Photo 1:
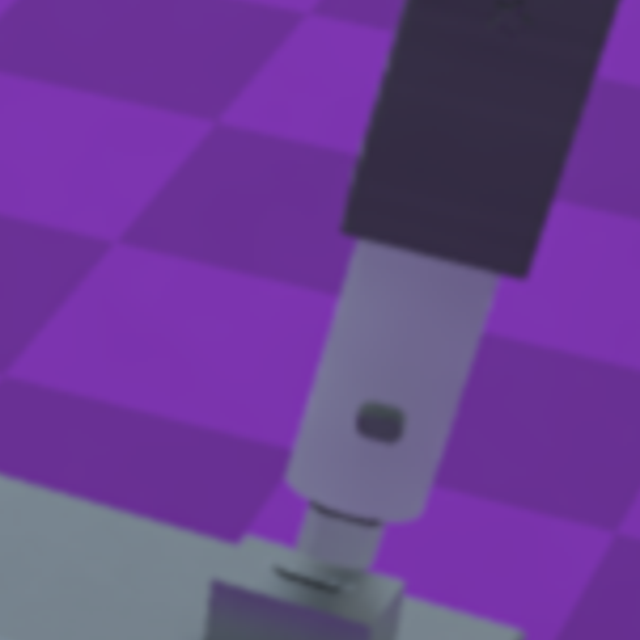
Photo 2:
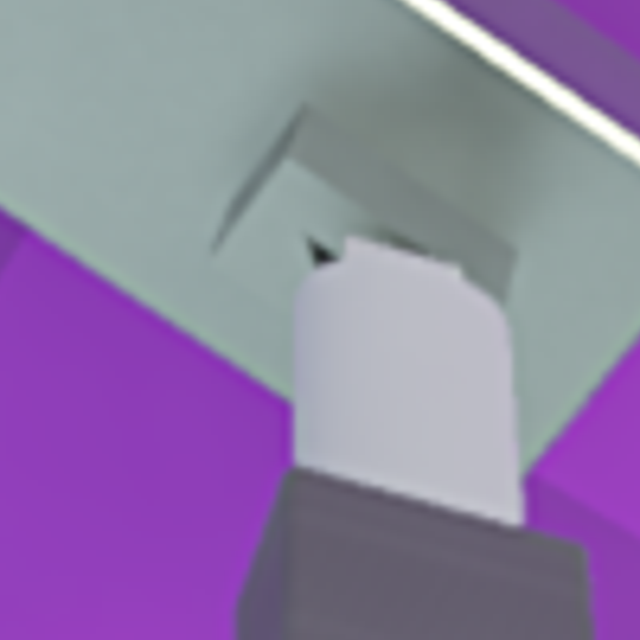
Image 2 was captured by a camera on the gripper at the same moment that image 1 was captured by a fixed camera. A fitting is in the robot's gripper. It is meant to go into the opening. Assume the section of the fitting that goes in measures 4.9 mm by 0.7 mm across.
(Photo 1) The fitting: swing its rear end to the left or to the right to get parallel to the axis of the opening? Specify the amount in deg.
8.2 degrees left
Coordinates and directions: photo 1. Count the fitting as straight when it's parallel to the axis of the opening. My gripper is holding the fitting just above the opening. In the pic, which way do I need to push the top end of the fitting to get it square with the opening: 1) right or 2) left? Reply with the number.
2
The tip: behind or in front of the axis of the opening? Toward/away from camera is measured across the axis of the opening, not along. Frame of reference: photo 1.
behind
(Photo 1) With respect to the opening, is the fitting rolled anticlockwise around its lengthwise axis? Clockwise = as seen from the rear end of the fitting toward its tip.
yes
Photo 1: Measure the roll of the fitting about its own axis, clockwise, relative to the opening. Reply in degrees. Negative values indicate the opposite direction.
-16.1
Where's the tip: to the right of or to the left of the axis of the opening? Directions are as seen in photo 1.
right
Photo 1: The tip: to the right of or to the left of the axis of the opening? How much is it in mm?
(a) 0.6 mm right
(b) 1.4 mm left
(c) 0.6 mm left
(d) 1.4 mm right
d
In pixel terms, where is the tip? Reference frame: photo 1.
[332, 561]
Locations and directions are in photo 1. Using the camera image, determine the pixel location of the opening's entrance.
[308, 580]
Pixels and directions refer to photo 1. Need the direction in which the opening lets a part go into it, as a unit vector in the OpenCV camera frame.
[-0.02, 0.82, 0.58]
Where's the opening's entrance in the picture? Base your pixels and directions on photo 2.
[356, 284]
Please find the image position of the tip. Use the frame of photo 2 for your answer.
[400, 259]
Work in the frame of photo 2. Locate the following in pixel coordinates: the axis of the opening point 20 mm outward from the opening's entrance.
[287, 516]
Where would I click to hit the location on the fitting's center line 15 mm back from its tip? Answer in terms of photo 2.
[406, 447]
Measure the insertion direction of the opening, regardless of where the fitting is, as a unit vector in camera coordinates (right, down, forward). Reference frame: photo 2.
[0.11, -0.51, 0.85]
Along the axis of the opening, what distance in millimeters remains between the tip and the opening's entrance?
0.4 mm
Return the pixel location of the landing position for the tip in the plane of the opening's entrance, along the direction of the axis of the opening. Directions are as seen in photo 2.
[402, 254]
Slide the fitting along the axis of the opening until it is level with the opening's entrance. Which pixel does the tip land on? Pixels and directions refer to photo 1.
[332, 566]
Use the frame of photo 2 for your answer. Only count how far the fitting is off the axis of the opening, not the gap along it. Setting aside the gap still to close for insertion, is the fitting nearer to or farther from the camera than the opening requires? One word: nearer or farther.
nearer
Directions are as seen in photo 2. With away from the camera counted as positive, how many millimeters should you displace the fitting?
1.9 mm
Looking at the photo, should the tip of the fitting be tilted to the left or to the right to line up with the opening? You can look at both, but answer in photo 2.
To the right.
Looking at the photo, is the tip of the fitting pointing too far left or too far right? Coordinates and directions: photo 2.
It's pointing too far left.
